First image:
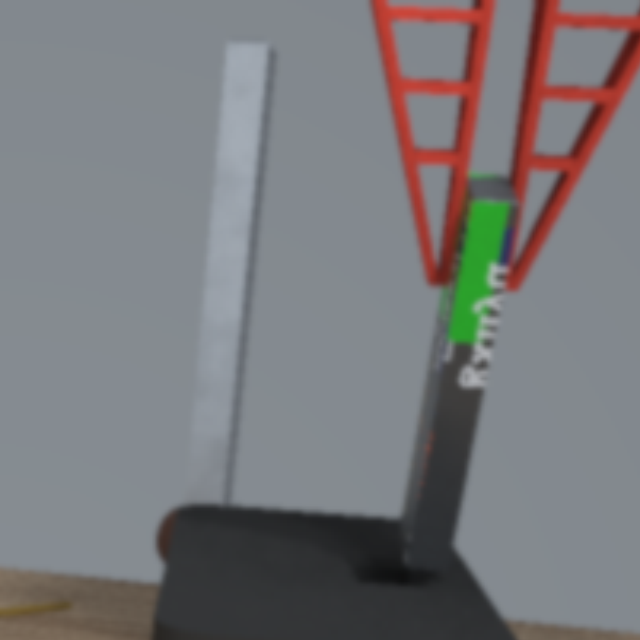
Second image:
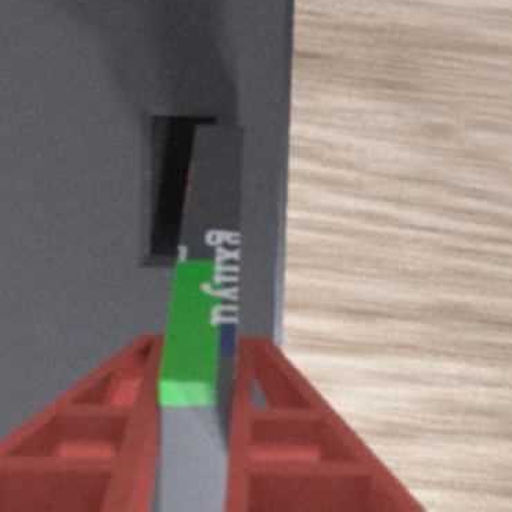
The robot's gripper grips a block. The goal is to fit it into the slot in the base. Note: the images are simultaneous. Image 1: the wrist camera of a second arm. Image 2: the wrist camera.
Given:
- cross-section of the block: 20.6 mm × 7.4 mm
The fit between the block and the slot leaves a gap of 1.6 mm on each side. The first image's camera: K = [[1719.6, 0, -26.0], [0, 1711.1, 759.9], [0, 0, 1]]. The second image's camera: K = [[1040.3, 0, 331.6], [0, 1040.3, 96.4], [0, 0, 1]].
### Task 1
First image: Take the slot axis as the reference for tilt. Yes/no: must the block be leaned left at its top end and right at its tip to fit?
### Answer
yes
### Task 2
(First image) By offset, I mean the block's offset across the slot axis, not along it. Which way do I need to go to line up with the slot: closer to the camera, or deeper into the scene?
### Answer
Closer to the camera.
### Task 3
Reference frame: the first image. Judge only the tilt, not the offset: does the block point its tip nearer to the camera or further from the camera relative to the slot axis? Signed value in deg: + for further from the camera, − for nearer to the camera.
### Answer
+13
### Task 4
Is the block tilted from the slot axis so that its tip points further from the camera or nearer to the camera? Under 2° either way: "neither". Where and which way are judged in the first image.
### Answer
Further
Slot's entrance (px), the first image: (386, 570)
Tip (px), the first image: (423, 548)
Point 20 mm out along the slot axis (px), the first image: (400, 460)
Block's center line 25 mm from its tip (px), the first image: (448, 416)
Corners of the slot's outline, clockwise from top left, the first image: (352, 556), (409, 561), (422, 585), (361, 580)
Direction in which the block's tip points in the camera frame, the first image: [-0.04, 0.86, 0.51]
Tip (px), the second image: (219, 184)
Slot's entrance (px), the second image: (181, 188)
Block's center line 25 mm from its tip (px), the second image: (212, 266)
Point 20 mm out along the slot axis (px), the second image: (169, 221)
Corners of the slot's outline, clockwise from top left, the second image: (150, 116), (216, 118), (212, 259), (148, 258)
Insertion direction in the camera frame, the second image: [-0.06, -0.15, 0.99]
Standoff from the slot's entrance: 4.3 mm
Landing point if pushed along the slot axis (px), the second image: (220, 178)
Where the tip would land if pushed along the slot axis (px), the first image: (420, 571)
